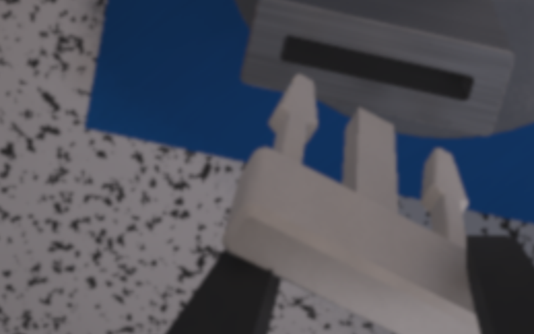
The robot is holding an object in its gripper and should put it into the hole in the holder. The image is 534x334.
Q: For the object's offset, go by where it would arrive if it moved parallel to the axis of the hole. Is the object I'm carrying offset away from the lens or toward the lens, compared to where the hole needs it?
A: It's offset away from the lens.
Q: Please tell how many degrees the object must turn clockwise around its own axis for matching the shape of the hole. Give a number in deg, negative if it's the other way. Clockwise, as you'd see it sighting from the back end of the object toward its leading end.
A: -17
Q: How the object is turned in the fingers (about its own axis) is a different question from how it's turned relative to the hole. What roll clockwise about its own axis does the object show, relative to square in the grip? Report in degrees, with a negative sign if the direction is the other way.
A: 30
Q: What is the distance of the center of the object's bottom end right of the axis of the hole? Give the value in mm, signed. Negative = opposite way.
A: -1.4
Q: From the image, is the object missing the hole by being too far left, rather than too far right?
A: Yes
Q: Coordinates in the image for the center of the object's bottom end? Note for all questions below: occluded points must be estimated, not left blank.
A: (369, 125)
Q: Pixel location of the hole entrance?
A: (377, 68)
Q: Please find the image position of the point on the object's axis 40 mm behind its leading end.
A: (368, 297)
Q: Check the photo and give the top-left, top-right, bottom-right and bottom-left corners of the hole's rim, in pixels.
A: (284, 34), (475, 76), (468, 102), (278, 60)
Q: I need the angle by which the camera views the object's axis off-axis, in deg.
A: 30°
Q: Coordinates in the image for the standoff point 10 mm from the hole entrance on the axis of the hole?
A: (377, 95)
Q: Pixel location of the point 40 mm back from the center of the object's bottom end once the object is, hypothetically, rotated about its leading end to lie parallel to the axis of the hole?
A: (368, 297)
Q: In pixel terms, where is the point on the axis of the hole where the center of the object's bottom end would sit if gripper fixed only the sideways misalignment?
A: (377, 90)
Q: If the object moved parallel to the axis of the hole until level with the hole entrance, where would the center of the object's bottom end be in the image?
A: (370, 101)
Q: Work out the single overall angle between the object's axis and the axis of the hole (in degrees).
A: 0°
